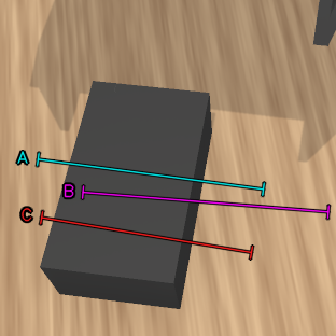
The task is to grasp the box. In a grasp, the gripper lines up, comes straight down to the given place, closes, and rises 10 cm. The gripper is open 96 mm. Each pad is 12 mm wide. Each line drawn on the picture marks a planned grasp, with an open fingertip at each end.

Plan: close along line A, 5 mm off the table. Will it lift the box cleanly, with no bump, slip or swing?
Yes
